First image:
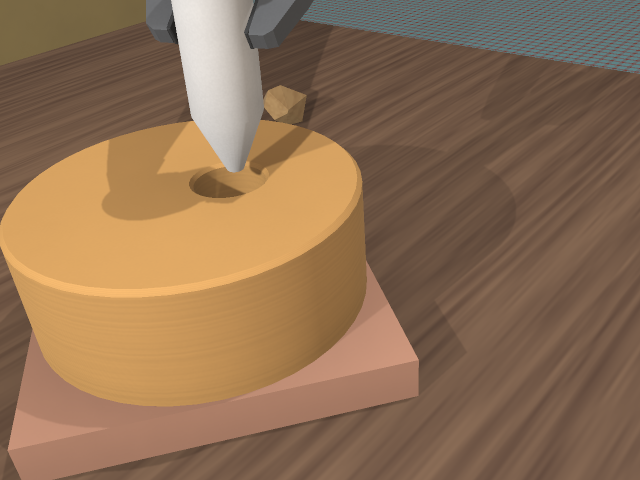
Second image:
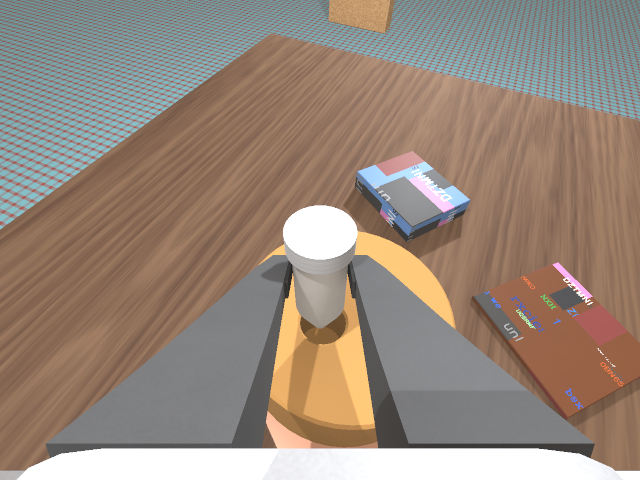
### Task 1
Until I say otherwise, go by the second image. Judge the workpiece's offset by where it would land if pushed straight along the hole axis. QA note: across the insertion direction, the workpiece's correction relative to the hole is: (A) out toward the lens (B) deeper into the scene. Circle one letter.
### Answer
B
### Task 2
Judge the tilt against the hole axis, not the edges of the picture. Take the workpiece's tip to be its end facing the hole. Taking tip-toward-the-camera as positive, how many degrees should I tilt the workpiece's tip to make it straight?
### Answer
-2.3 degrees
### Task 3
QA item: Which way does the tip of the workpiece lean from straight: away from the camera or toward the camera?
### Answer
The tip leans 2.3° toward the camera.
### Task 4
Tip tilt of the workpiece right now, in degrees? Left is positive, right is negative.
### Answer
-2.6°
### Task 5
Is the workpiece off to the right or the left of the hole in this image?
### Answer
The left
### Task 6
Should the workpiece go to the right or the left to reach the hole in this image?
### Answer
The right
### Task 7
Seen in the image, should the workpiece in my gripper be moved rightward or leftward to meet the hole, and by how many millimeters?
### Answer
Rightward, 1.5 mm
